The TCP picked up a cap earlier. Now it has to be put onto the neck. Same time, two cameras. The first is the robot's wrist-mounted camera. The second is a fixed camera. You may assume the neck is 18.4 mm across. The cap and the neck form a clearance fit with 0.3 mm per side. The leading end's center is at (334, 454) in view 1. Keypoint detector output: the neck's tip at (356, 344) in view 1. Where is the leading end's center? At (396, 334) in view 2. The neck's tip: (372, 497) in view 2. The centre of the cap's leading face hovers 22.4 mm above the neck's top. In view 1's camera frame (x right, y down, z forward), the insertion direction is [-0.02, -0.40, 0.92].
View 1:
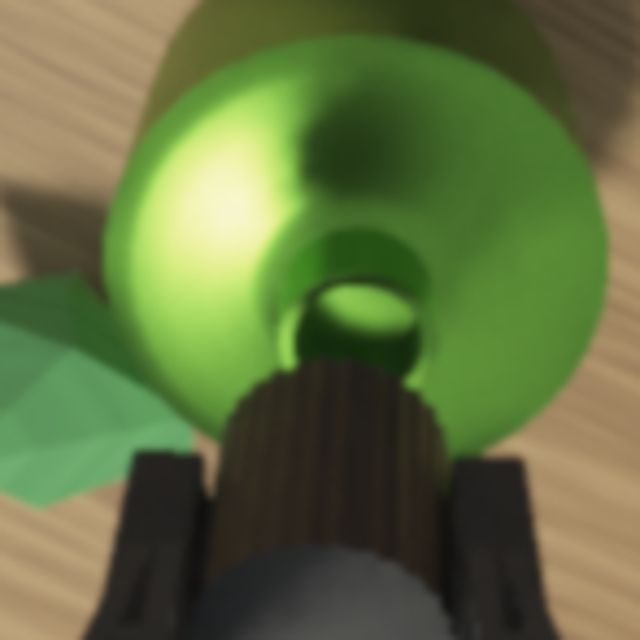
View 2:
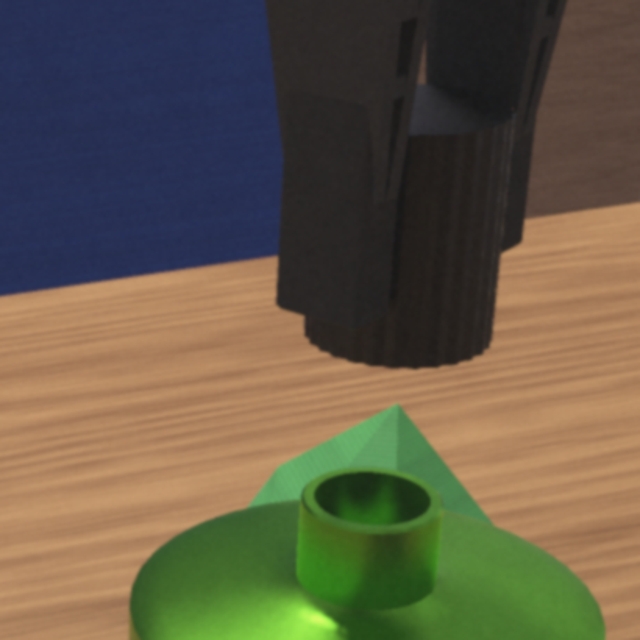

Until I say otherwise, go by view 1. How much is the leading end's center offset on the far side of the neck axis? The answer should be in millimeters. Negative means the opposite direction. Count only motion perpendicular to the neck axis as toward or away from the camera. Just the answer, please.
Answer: -0.3
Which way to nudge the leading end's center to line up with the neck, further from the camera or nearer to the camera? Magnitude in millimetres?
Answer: Further, 0.3 mm
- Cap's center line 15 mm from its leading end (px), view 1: (327, 547)
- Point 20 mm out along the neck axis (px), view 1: (356, 444)
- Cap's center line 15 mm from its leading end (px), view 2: (406, 219)
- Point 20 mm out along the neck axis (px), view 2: (383, 356)
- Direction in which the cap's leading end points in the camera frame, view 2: [0.02, 0.89, 0.45]
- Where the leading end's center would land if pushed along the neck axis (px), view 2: (383, 492)
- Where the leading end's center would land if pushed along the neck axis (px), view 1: (337, 342)
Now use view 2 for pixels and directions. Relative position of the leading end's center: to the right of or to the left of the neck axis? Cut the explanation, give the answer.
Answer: Right
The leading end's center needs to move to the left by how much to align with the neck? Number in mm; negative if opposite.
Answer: +1.4
